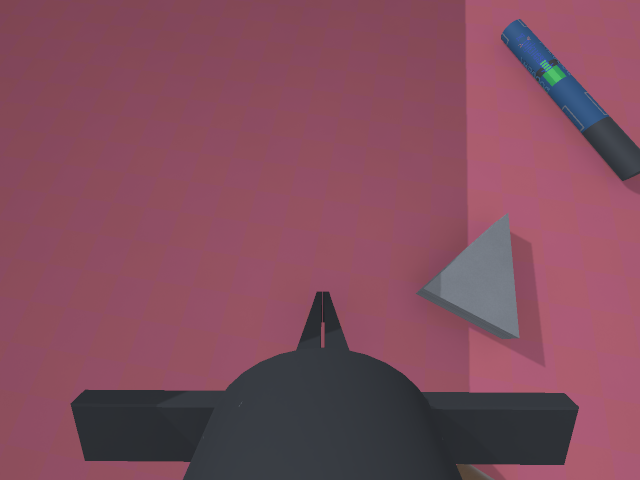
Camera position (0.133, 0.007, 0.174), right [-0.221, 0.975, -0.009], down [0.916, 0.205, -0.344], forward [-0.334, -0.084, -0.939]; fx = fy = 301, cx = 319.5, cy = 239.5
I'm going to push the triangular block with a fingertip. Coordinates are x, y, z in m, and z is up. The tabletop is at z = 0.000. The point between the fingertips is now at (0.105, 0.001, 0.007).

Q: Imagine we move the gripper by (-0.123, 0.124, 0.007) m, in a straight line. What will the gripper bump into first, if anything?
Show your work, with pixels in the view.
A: Path of the gripper's tip: (322, 295) to (557, 146)
Height above the table: 0.007 m to 0.015 m
Nothing is in the way.
Answer: Nothing

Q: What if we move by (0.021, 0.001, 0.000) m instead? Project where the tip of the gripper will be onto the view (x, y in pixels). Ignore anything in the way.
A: (315, 335)

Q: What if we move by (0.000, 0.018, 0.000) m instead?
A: (354, 303)
